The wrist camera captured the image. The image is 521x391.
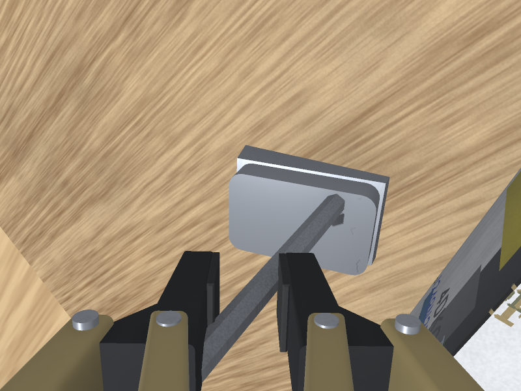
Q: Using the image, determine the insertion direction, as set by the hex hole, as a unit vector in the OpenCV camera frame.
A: [0.33, -0.42, 0.85]

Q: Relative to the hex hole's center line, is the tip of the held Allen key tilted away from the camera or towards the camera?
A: Towards

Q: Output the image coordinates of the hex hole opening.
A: x=334, y=217

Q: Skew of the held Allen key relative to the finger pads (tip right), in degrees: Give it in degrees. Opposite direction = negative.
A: 31

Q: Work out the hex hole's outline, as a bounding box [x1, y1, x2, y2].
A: [325, 208, 343, 225]

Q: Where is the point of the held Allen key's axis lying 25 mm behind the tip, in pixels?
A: x=304, y=239

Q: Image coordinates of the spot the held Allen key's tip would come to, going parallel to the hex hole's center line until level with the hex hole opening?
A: x=337, y=199

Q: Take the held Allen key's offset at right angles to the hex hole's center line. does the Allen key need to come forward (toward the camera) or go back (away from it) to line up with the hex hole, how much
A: back, 7.1 mm

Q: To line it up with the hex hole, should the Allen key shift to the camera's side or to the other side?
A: the other side

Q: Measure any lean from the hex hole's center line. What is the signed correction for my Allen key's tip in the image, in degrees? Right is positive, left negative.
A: -10°

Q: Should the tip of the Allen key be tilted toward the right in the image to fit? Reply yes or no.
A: no

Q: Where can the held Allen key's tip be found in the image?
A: x=336, y=202

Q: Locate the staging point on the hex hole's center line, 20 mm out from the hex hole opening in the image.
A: x=321, y=246

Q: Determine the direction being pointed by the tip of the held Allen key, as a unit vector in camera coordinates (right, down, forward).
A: [0.51, -0.43, 0.75]
